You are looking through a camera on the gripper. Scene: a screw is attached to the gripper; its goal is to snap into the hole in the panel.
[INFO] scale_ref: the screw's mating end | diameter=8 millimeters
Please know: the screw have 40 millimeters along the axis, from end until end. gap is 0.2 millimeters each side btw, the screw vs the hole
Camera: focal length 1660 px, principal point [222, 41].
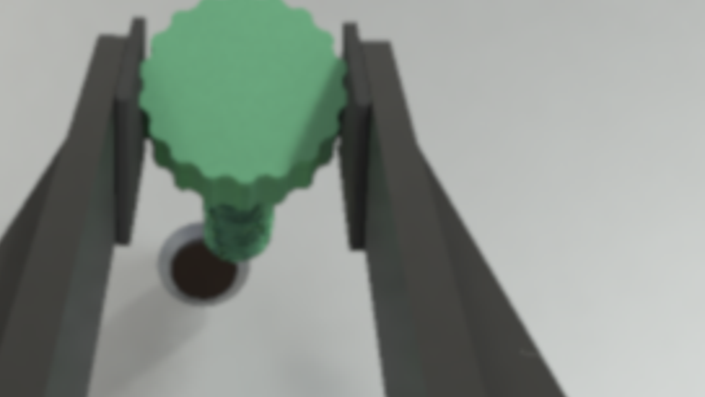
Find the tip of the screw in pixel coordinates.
[238, 230]
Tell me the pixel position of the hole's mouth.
[203, 263]
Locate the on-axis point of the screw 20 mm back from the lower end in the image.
[240, 164]
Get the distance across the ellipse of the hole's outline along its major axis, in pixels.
69
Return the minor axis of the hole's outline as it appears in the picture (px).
63
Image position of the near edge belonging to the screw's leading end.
[238, 262]
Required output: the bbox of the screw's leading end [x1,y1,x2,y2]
[204, 198, 271, 262]
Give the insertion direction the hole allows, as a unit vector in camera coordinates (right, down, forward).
[0.00, 0.54, 0.84]
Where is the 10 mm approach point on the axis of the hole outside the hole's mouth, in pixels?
[202, 226]
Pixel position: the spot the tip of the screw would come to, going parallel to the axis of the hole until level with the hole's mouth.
[237, 275]
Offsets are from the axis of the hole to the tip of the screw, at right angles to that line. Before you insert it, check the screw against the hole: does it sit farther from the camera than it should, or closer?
Closer
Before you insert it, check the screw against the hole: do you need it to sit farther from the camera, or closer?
Farther
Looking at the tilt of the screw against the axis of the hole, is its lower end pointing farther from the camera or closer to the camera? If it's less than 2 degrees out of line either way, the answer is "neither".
farther
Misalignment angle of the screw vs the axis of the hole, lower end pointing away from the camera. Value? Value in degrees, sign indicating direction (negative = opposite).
7
